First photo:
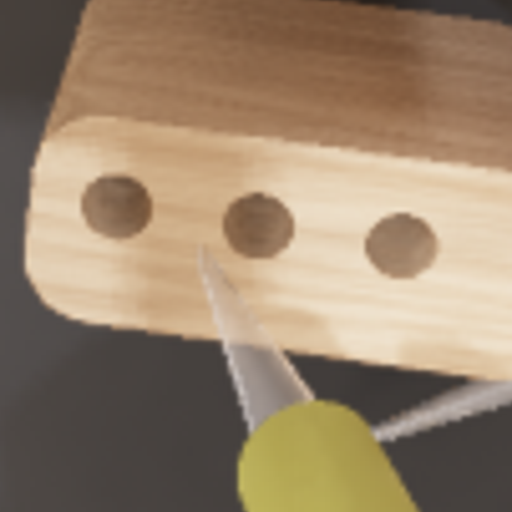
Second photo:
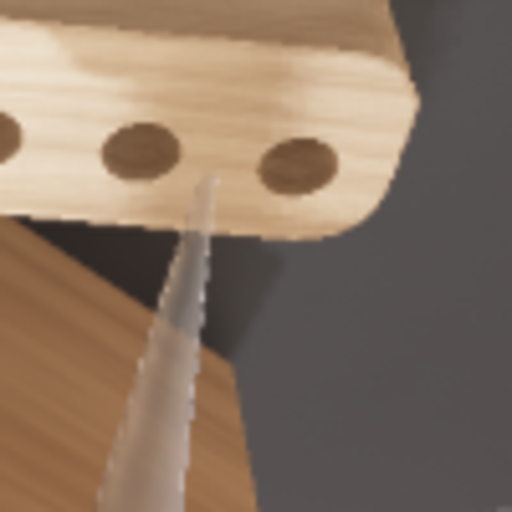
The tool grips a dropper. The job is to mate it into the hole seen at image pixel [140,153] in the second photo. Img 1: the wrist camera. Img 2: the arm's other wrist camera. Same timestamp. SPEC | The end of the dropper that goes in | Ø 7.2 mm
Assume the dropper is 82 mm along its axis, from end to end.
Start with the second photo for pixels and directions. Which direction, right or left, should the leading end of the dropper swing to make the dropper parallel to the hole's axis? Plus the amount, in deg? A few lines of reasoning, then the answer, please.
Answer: Leading end at [209, 175]
30 mm back along its center line: [154, 430]
If it were straight, that would be at [255, 429]
The difference has a component of 99.9 px left
At about 12.41 px/mm, that's 99.9 / 12.41 = 8.0 mm
Its back end leans asin(8.0 / 30) = 15° that way, so its leading end points right
So: left, 15 degrees
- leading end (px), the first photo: [201, 251]
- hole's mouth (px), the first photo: [258, 226]
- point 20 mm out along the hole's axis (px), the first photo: [252, 323]
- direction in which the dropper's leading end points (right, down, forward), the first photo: [-0.19, -0.22, 0.96]
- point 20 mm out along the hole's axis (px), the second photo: [163, 308]
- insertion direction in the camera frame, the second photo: [0.03, -0.65, 0.76]
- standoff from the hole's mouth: 4.1 mm
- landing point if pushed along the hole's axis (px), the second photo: [203, 145]
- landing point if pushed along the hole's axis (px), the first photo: [203, 233]
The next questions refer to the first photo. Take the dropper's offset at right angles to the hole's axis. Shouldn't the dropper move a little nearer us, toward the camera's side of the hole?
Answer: Yes
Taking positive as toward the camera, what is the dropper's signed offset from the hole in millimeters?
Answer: -1.4 mm
